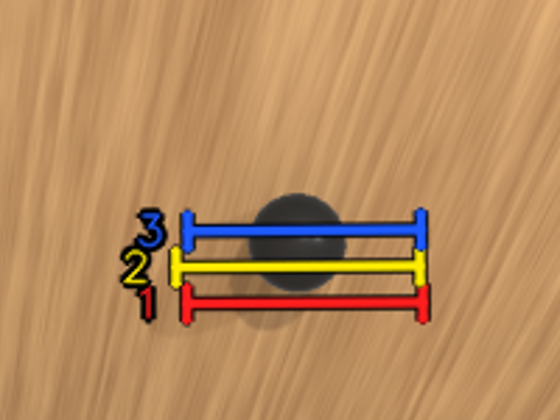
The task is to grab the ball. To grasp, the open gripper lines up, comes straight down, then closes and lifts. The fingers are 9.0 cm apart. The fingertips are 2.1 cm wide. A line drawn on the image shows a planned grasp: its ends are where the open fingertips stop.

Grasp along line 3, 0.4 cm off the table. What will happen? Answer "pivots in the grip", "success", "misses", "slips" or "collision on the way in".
success
